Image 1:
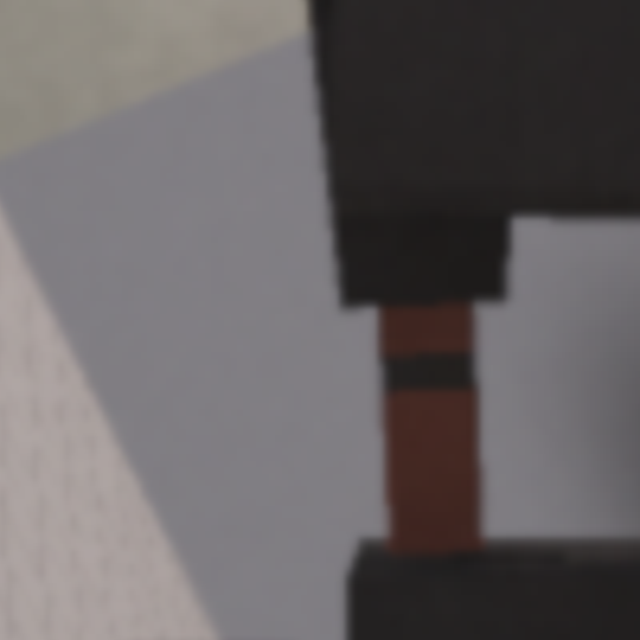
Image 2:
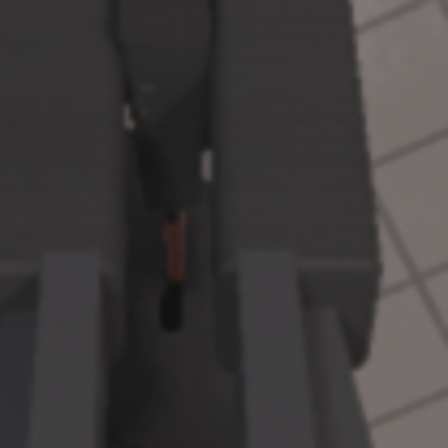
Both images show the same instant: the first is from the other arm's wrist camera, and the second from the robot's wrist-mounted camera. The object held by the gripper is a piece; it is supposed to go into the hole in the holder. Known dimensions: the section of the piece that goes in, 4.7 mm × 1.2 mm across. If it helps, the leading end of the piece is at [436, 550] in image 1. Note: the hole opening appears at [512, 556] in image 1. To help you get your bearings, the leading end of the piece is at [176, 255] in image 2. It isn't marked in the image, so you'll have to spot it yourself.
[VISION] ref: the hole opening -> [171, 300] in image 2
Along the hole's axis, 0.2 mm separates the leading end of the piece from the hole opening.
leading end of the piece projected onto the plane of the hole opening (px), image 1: [436, 555]
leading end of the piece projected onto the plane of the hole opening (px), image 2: [176, 257]
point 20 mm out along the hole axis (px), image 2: [169, 153]
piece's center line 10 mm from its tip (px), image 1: [427, 345]
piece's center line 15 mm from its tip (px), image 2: [170, 140]
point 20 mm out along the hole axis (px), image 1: [512, 143]

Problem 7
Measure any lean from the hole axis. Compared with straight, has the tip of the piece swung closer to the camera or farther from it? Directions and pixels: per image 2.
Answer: closer

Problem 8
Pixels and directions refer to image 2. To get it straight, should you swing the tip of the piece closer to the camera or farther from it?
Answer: farther

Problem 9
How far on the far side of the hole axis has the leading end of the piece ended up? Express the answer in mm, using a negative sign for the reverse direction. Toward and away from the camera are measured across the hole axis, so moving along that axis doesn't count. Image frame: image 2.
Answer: 4

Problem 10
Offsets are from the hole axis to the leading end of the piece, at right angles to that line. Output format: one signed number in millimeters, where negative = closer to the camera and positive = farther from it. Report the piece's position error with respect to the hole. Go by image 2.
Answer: 4
